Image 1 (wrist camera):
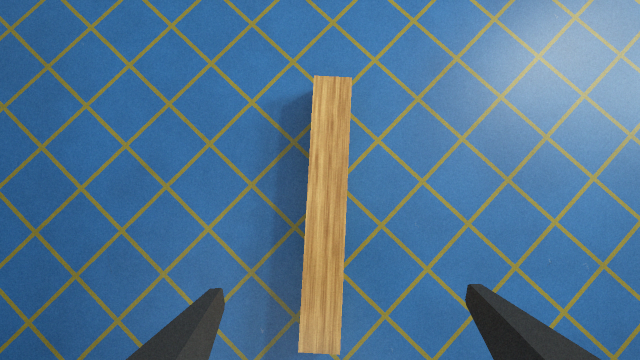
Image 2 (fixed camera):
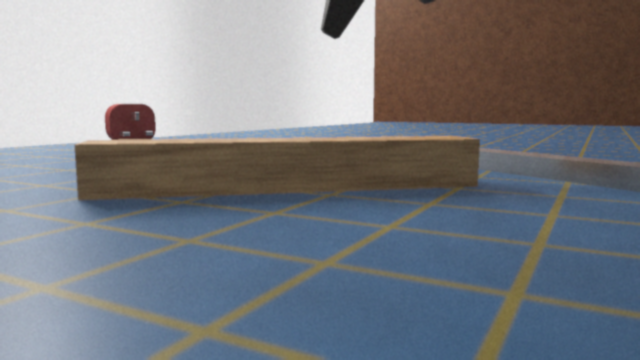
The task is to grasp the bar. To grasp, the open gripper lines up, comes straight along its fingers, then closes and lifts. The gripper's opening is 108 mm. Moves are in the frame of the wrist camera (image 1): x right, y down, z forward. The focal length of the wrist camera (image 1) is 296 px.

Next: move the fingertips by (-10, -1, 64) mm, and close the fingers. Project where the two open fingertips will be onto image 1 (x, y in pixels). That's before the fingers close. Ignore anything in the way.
(239, 257) and (403, 254)

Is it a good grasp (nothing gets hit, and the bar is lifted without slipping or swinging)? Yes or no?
Yes

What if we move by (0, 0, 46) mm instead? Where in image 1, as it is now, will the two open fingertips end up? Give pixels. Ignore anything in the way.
(248, 266) and (428, 263)

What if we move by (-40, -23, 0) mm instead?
(134, 244) and (376, 240)

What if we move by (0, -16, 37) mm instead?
(245, 243) and (434, 240)
